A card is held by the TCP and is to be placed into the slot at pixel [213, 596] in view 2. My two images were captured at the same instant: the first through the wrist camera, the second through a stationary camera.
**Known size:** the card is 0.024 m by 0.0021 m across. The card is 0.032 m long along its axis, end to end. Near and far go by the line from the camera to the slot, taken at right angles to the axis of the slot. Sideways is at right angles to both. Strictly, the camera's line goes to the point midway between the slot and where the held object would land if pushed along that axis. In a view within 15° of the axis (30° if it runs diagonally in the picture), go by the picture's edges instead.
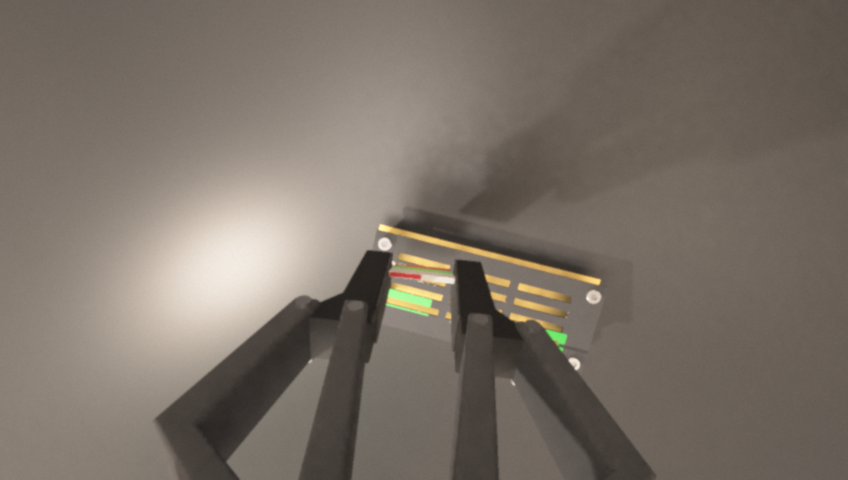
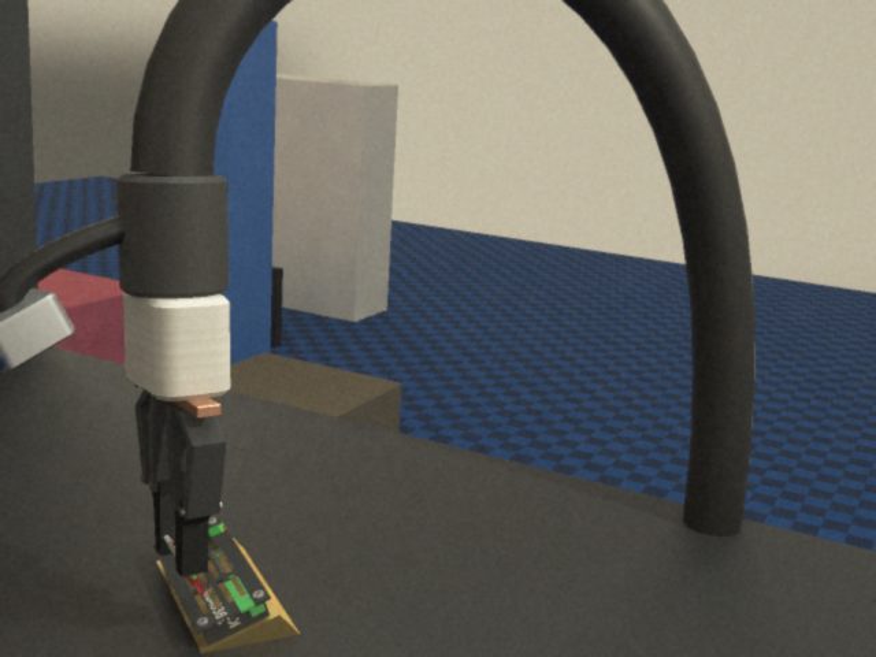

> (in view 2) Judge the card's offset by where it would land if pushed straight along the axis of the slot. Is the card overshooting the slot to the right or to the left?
left
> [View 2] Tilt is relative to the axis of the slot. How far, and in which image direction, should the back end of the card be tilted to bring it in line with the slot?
6° to the right
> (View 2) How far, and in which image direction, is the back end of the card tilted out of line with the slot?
6° to the left
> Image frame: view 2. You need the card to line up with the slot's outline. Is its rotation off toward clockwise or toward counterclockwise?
It's off toward counterclockwise.
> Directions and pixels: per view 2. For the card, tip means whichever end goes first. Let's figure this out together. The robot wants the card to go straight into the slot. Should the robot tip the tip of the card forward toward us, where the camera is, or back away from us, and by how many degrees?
Back away from us, 2 degrees.
